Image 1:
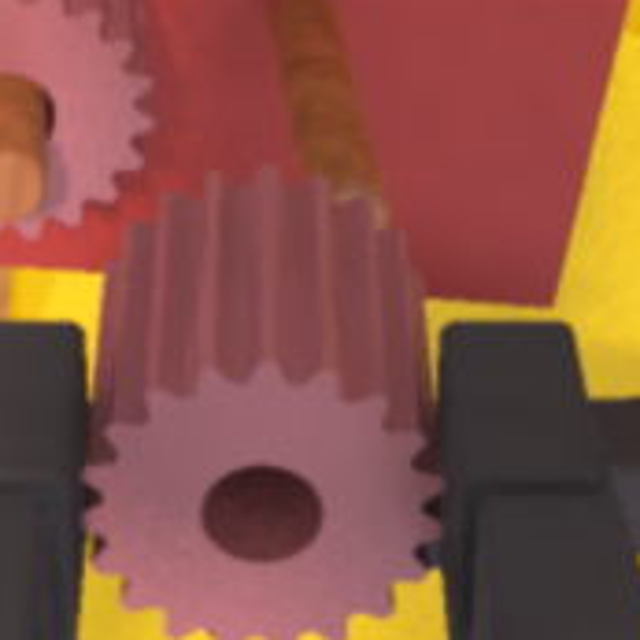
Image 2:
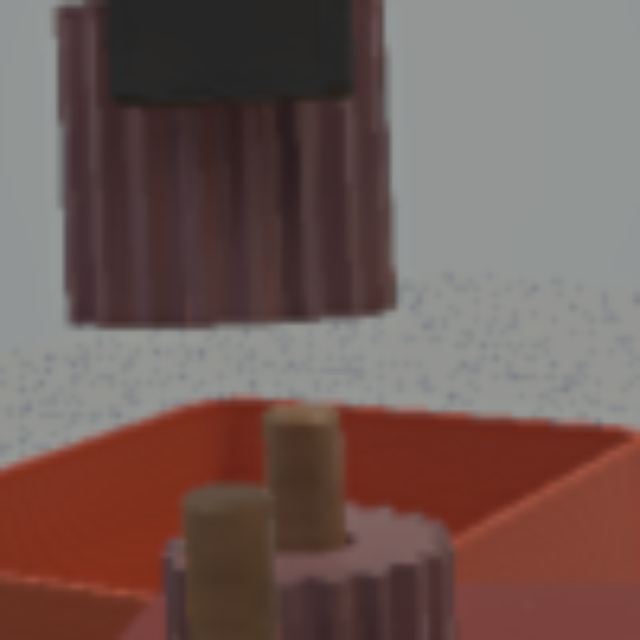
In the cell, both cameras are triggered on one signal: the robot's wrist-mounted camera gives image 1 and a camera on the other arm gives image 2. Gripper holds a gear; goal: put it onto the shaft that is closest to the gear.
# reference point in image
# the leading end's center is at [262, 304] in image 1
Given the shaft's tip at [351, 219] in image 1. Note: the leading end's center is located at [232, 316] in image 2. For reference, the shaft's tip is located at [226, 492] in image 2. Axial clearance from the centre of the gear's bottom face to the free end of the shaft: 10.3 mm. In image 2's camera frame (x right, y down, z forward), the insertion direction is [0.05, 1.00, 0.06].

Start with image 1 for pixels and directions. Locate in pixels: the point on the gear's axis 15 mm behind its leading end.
[262, 443]

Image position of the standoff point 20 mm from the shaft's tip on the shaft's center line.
[391, 389]

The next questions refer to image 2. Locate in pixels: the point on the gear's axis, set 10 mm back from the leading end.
[226, 171]

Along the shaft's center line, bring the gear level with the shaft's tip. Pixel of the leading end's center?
[239, 464]

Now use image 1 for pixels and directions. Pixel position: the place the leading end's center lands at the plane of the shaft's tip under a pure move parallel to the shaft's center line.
[248, 220]

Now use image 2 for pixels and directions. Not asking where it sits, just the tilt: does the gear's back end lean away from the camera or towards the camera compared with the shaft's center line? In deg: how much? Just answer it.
6° away

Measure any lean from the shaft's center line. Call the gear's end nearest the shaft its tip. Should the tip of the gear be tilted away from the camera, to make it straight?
Yes

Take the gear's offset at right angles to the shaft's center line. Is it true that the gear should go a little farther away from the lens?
No

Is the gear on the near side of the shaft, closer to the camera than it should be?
No
